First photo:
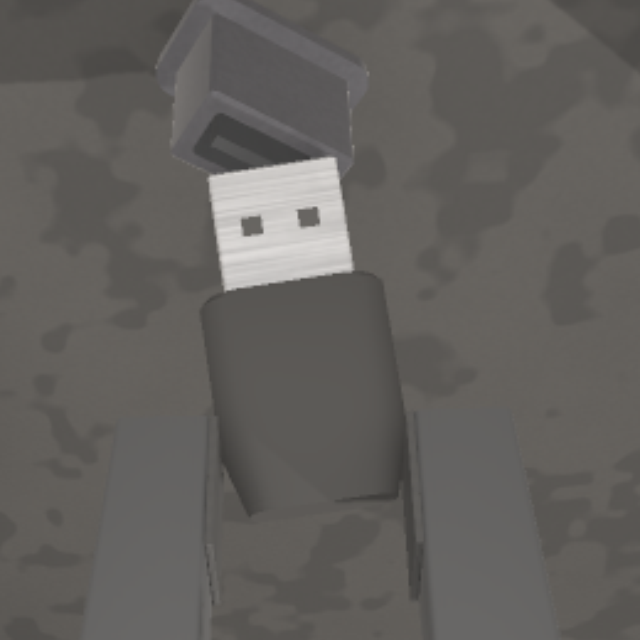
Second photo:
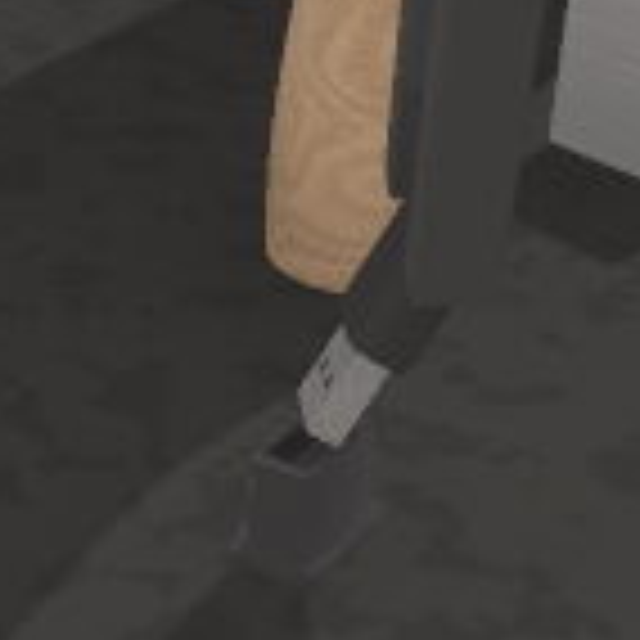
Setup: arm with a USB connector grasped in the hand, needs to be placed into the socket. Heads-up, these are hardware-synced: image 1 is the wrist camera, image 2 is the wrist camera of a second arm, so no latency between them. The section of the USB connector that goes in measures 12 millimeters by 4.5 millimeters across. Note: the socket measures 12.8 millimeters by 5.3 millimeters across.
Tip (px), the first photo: [271, 174]
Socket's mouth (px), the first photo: [262, 159]
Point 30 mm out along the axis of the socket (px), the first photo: [262, 389]
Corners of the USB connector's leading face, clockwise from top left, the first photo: [207, 174], [335, 154], [333, 174], [209, 193]
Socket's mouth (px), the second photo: [313, 436]
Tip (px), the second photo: [317, 419]
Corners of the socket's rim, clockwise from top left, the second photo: [266, 452], [321, 407], [359, 420], [304, 467]
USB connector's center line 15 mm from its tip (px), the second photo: [384, 317]
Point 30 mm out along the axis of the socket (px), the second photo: [329, 207]
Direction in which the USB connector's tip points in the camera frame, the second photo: [-0.50, 0.79, 0.35]
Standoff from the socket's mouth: 1.8 mm
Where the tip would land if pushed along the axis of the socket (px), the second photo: [316, 432]
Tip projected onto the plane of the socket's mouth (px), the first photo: [271, 162]
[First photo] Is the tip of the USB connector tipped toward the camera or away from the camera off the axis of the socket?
Toward
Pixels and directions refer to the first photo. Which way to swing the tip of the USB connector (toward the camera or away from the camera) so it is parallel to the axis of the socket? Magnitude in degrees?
Away, 28°
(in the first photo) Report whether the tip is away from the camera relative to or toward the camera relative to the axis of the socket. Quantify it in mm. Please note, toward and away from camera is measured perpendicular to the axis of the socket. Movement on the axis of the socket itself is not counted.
Away, 0.3 mm
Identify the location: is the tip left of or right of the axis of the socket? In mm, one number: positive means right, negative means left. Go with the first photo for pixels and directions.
0.9
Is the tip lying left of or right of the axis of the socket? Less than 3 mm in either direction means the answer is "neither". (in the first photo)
neither
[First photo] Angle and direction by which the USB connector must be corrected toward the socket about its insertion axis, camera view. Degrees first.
34° clockwise
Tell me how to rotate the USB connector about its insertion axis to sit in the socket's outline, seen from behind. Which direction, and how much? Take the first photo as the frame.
Clockwise, 34 degrees
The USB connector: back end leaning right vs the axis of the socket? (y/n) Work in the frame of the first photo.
Yes
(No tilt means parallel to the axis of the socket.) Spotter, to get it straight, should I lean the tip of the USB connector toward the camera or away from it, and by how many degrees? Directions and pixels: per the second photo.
Away from the camera, 11°
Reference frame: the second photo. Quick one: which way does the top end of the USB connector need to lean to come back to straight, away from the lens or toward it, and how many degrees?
Toward the lens, 11°
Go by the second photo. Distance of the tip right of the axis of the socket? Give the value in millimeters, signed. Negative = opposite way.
0.3
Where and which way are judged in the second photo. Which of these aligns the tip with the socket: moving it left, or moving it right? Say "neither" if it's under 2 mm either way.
neither
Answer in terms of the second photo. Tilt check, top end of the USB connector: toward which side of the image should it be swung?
Left
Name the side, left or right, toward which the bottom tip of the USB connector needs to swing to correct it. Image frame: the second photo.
right
